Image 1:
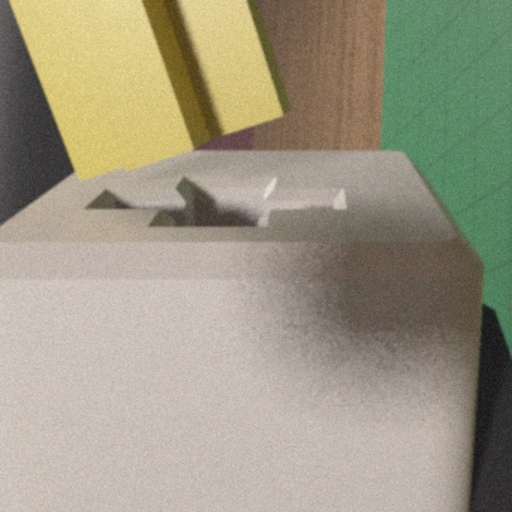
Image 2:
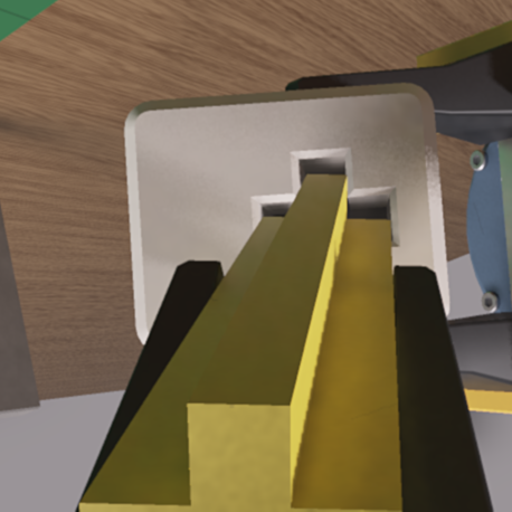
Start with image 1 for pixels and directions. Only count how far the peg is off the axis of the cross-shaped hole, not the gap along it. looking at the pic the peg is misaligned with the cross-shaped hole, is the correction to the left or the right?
to the right

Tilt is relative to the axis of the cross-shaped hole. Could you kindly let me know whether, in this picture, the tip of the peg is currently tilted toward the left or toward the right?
The tip is tilted toward the right.

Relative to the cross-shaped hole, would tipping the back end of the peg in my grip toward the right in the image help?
Yes

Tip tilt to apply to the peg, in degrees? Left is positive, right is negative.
+17.4°

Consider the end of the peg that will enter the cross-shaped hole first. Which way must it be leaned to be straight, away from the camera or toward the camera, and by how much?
Away from the camera, 4.7°

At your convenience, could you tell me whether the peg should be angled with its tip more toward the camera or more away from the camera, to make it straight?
Away
